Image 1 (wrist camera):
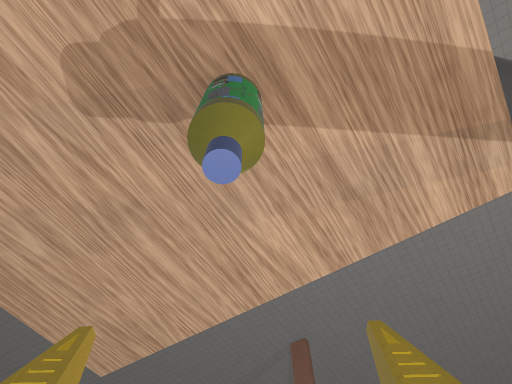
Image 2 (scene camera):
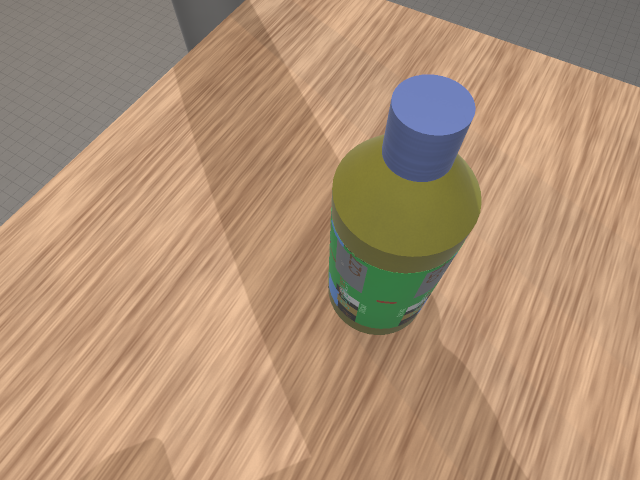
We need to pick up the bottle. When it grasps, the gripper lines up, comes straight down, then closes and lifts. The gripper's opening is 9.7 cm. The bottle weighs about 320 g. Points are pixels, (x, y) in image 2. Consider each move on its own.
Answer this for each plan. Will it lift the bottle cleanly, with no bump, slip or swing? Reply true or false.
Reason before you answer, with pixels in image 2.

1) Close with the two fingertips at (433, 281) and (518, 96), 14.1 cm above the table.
Way in: clear.
Between the pads: nothing. They close 0.9 cm to the side of it.
Answer: false

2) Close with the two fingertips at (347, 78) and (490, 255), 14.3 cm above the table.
Way in: clear.
The fingers overlap it by 2.5 cm from their tips.
Width at the pads: 2.7 cm
Once gripped, the pads press on it head-on.
Weight: about 320 g
Center of mass: (390, 241), 0.4 cm horizontally from the middle of where it's gripped
The pads can hold that.
Answer: true

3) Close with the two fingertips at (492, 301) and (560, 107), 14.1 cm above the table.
Way in: clear.
Between the pads: nothing. They close 2.7 cm to the side of it.
Answer: false
